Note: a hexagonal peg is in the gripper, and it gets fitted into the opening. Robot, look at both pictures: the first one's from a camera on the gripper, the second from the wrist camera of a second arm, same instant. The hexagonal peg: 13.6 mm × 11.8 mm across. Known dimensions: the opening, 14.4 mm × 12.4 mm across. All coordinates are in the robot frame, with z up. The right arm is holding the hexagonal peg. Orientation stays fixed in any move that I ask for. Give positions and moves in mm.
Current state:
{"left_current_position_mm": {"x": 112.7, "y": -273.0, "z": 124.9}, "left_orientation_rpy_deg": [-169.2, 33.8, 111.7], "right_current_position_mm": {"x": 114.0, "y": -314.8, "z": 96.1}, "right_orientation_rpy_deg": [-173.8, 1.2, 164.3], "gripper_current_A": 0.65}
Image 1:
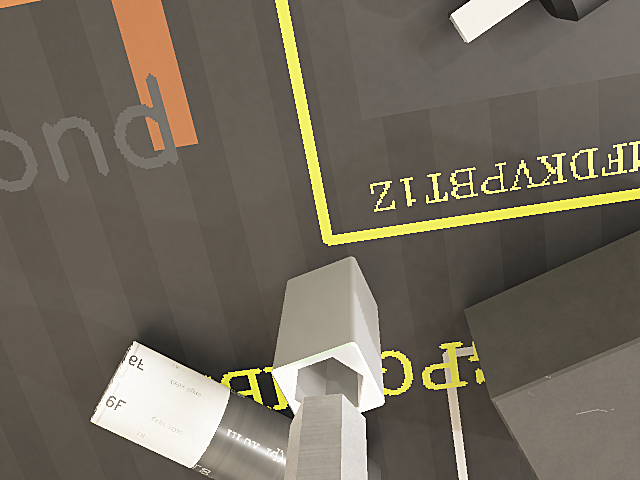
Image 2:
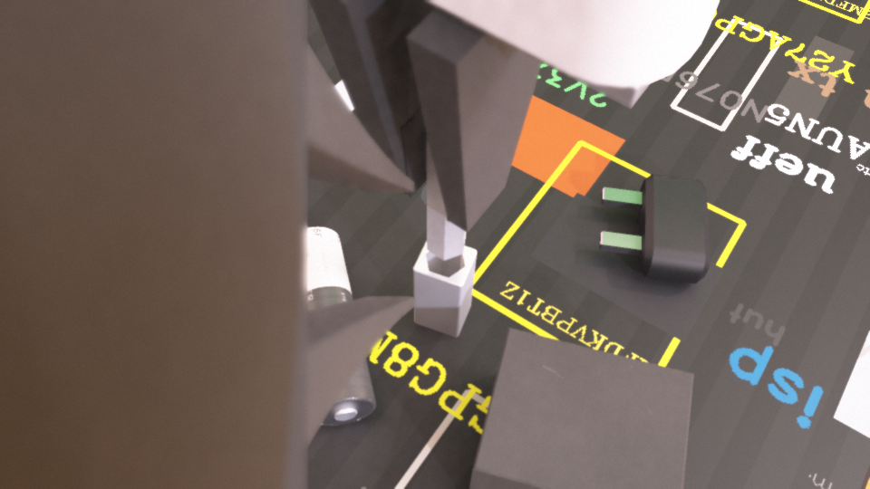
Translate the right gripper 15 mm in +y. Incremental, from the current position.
{"x": 0.0, "y": 15.0, "z": 0.0}
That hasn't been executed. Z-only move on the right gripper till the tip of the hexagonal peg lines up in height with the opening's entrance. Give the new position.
{"x": 114.0, "y": -314.8, "z": 87.0}
